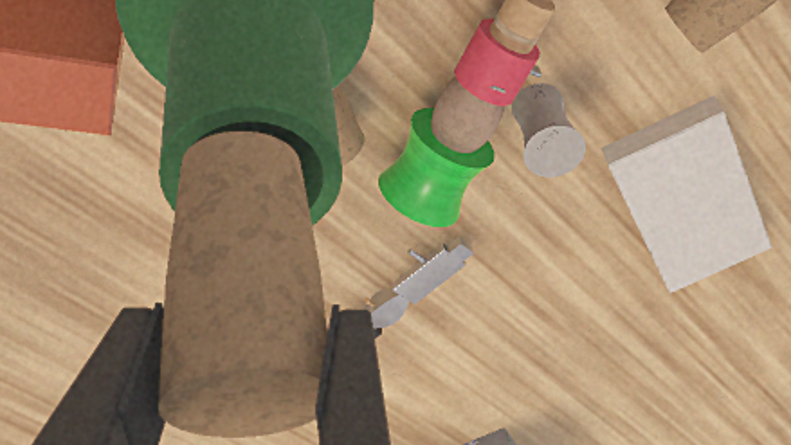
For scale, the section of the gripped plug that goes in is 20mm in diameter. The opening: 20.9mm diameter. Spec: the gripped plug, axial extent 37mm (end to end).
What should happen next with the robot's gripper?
Swing the gripped plug's tail end 17 degrees toward the camera, pivoting on its tip. Shift the gripped plug 1.5 mm right and 6.4 mm away from the camera. Then guide it straight in.

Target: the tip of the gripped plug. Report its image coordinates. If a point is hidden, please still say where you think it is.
x=241, y=166

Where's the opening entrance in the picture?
x=252, y=178

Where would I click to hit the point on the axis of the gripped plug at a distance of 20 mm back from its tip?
x=245, y=286

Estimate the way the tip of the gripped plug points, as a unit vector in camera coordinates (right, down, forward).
[-0.17, -0.85, 0.50]

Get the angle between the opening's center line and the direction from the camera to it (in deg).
37

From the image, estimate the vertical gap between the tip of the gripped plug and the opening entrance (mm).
5.3

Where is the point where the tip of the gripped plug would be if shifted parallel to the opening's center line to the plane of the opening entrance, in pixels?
x=241, y=144
